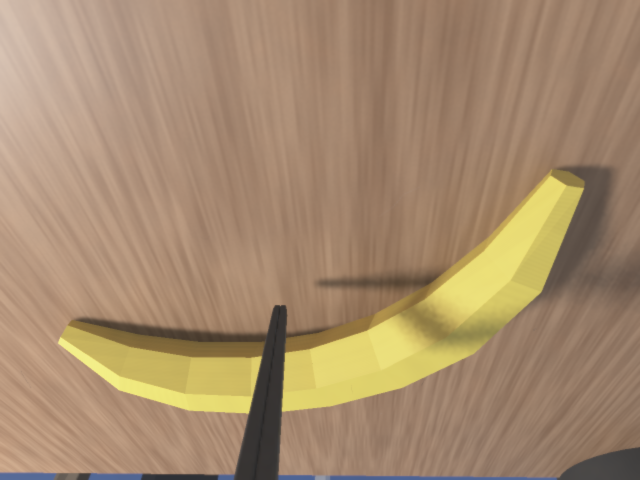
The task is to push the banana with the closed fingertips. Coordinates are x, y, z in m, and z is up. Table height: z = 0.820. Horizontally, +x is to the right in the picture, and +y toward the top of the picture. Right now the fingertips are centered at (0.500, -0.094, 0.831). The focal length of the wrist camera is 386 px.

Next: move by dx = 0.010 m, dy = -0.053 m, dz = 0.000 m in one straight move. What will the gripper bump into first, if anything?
The banana

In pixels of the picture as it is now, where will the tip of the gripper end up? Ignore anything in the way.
(311, 388)

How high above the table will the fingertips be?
0.011 m
